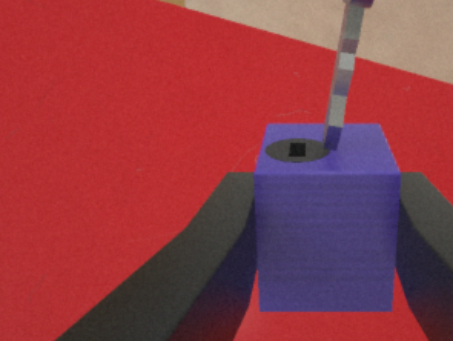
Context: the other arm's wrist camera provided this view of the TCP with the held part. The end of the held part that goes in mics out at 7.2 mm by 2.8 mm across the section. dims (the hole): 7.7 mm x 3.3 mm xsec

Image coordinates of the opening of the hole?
[297, 149]

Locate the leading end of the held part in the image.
[329, 147]

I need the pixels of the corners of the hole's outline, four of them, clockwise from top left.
[290, 143], [305, 143], [305, 157], [288, 157]

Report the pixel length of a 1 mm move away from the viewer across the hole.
1.8

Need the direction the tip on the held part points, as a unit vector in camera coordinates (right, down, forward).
[-0.15, 0.94, 0.32]

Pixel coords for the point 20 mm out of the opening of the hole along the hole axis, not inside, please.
[296, 51]

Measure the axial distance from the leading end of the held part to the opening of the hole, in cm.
0.1 cm

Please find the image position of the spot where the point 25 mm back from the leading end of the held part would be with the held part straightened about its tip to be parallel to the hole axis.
[331, 22]

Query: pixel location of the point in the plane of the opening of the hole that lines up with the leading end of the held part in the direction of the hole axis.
[329, 150]

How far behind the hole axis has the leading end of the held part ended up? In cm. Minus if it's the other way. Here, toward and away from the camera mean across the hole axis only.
0.0

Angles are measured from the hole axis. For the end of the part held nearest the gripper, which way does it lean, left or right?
right

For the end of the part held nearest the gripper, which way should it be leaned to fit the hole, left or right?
left
